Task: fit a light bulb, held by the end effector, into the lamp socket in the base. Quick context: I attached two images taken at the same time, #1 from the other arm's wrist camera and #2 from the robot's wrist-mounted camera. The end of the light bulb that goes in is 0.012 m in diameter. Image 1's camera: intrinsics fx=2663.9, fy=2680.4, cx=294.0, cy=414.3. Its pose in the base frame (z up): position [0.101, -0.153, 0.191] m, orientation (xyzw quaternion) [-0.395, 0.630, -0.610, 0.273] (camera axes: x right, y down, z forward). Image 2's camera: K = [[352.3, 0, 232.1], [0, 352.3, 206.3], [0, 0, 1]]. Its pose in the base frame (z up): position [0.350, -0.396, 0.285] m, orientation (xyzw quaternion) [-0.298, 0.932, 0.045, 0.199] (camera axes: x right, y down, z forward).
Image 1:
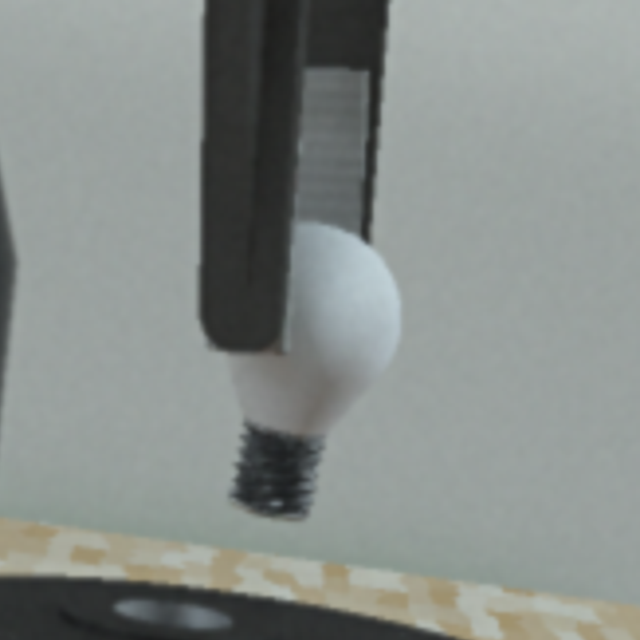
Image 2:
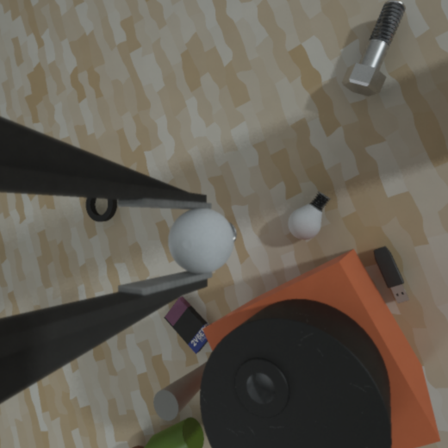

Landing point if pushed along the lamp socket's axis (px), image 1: [265, 532]
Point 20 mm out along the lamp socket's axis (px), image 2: [243, 410]
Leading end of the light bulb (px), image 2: [224, 234]
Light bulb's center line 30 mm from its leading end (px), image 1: [313, 294]
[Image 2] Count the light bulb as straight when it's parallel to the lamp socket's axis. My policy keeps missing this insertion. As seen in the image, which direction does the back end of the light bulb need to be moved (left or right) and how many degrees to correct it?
Left, 5 degrees
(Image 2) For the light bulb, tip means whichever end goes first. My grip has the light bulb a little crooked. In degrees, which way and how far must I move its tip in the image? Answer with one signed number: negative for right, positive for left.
-5°
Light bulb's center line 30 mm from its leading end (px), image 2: [198, 241]
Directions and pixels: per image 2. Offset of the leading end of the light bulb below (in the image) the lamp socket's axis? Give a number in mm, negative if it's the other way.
-67.4
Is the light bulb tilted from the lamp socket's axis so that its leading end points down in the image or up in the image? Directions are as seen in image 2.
Up
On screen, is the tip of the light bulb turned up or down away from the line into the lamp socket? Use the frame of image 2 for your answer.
up
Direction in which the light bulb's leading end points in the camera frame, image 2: [0.31, -0.02, 0.95]
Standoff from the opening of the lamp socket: 3.3 mm
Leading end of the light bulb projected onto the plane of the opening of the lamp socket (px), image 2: [227, 233]
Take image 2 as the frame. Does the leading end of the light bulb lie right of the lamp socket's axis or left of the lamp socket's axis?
Left
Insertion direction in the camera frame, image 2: [0.40, 0.04, 0.92]
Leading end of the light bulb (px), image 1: [268, 508]
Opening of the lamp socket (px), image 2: [260, 388]
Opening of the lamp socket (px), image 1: [173, 614]
